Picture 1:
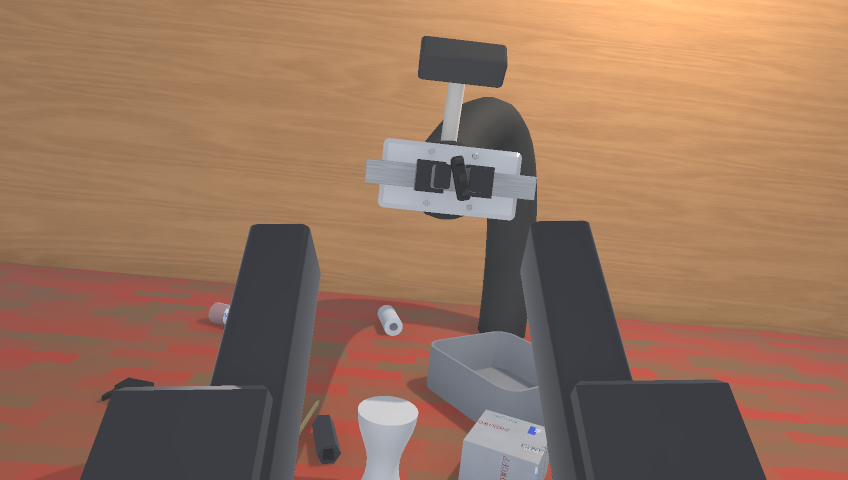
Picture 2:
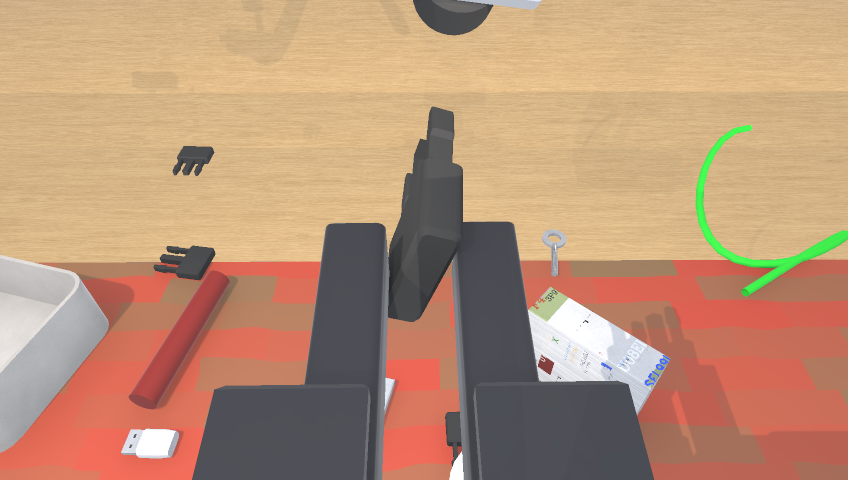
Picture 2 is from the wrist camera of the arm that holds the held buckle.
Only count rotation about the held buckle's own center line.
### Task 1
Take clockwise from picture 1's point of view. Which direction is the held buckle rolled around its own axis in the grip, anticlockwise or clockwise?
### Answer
anticlockwise
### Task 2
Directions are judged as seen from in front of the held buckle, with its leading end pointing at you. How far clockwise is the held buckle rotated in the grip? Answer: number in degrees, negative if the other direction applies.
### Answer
-17
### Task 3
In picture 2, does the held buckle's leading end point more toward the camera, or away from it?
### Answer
away
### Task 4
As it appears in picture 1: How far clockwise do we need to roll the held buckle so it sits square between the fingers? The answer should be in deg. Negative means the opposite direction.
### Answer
17
